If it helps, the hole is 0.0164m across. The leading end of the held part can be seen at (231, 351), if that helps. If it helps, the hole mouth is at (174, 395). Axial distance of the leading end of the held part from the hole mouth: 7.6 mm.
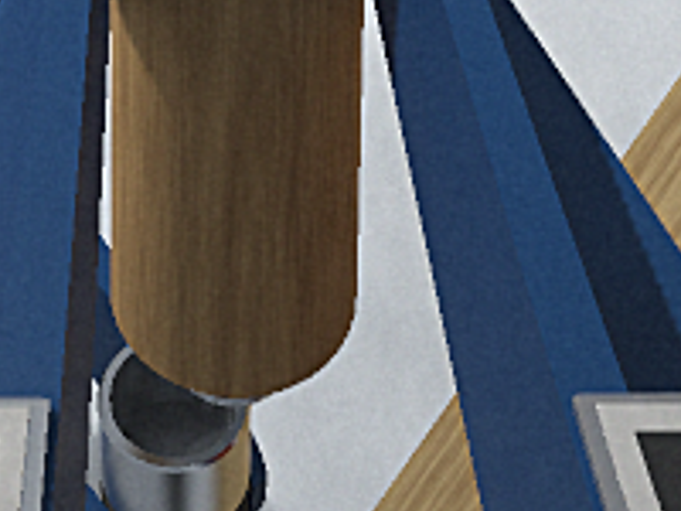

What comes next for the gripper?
Move the held part 7.3 mm left and 0.5 mm towards the camera. Then guide it straight in.

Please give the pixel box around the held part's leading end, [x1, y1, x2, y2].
[174, 301, 289, 405]

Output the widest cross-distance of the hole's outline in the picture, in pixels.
129 px

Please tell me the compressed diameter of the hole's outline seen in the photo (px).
118 px

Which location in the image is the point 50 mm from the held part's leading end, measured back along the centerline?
(236, 37)

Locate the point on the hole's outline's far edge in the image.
(175, 339)

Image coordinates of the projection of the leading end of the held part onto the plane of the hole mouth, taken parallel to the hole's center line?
(231, 393)

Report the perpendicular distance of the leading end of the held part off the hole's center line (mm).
7.3 mm
